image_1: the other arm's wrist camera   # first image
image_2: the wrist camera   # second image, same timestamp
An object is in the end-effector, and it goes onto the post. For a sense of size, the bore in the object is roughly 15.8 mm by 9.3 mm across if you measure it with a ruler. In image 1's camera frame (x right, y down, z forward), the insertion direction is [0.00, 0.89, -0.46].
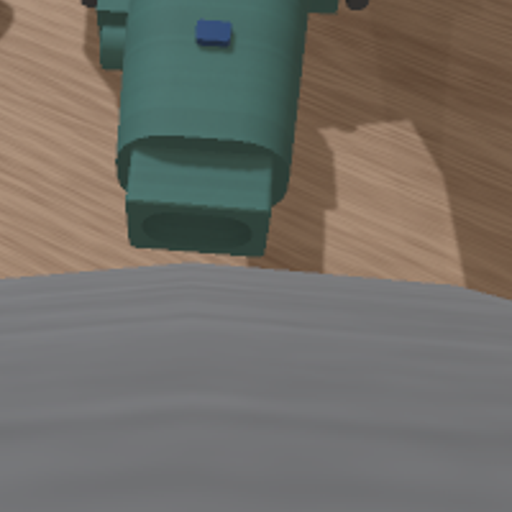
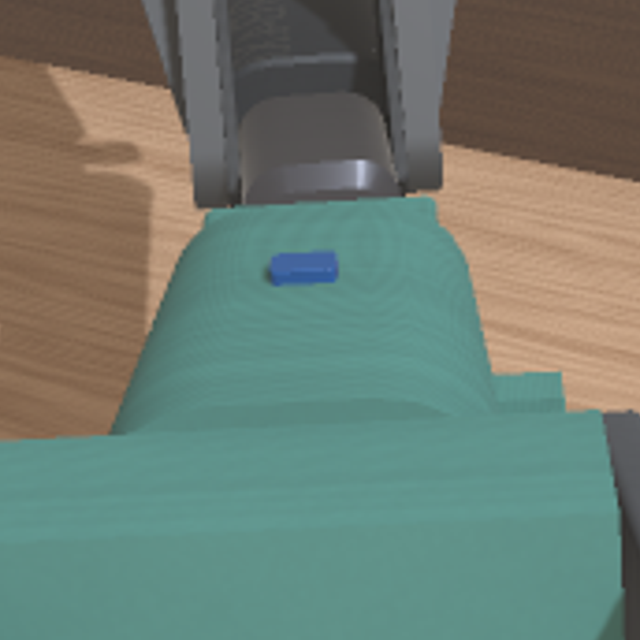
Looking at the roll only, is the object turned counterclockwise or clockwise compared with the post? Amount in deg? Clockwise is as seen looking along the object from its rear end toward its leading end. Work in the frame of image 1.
counterclockwise, 1°

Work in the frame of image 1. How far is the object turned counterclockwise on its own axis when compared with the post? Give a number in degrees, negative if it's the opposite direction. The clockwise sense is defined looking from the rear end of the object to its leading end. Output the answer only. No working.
1

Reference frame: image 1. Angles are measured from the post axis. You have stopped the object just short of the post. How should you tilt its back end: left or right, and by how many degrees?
Left, 5°

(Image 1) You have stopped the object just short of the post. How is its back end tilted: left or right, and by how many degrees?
Right, 5°

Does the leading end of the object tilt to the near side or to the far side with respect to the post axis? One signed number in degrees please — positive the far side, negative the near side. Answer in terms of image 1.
1

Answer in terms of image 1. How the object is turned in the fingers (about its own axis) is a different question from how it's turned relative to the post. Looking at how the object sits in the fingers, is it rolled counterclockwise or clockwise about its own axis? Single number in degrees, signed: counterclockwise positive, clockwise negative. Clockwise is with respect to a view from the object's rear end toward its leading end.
0

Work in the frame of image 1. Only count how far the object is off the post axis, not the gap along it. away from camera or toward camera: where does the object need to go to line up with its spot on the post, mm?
away from camera, 1.9 mm

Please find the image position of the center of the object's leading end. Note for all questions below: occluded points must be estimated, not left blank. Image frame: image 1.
x=197, y=231

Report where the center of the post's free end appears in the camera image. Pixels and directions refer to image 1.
x=191, y=357

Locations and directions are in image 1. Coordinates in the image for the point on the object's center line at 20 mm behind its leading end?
x=208, y=115

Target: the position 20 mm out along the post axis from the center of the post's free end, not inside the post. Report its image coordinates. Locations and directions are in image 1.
x=191, y=230

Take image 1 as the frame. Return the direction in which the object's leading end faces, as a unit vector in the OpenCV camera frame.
[-0.09, 0.89, -0.44]

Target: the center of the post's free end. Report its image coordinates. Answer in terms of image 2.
x=323, y=213

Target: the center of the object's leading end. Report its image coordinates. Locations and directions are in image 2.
x=325, y=274

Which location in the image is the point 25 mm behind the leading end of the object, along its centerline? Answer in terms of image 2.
x=315, y=397

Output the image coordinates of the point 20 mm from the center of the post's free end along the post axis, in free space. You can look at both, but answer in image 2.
x=336, y=299

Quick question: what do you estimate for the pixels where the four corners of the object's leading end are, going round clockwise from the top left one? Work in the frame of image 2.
x=203, y=208, x=436, y=194, x=445, y=339, x=217, y=352

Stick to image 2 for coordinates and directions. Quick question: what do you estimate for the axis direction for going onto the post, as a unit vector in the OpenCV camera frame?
[-0.03, -0.37, 0.93]

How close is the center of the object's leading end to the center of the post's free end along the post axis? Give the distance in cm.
1.87 cm

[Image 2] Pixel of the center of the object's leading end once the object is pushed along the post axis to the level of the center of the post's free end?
x=313, y=195

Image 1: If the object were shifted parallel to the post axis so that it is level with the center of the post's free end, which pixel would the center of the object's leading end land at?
x=197, y=352
